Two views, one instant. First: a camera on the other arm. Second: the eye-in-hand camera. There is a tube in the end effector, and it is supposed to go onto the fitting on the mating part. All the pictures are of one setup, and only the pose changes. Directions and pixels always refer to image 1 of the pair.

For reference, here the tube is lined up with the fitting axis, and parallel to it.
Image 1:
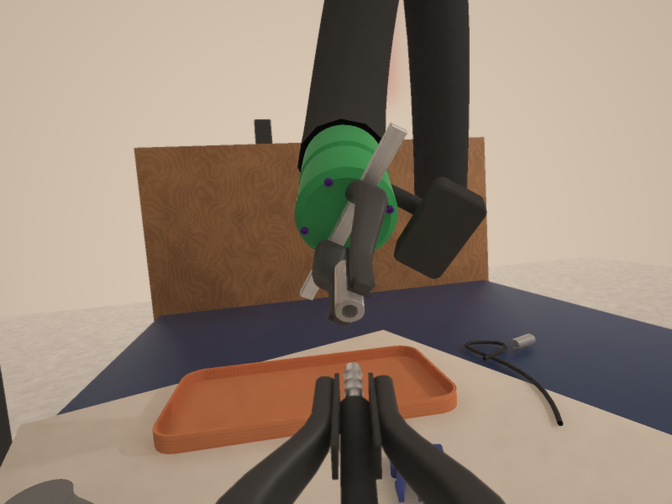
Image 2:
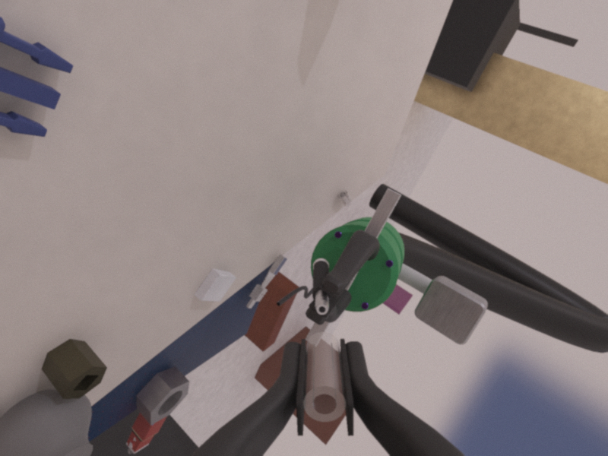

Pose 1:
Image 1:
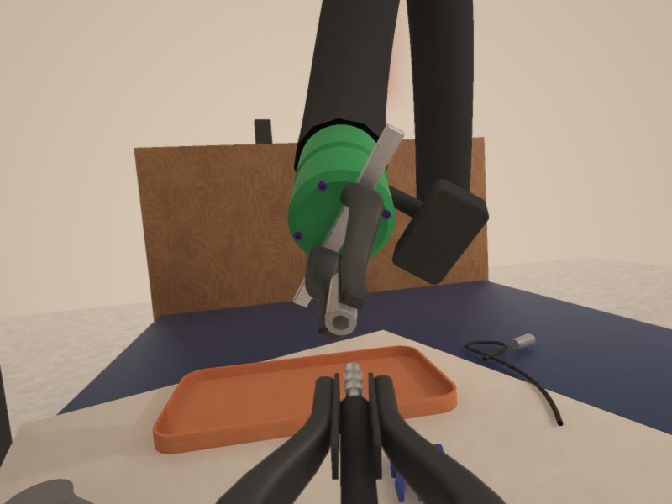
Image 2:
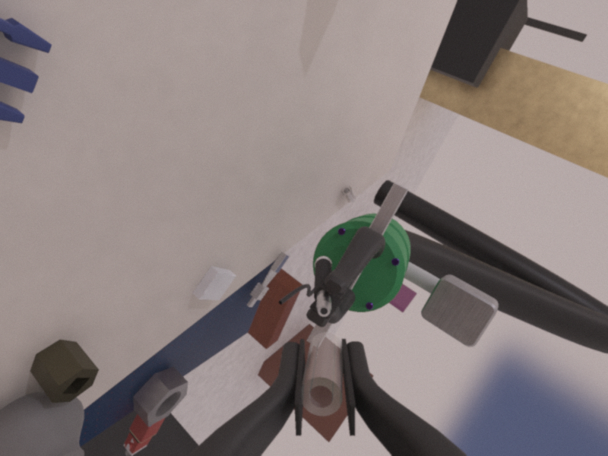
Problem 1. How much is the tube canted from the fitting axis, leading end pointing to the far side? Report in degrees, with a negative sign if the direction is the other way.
-6
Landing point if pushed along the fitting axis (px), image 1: (341, 362)
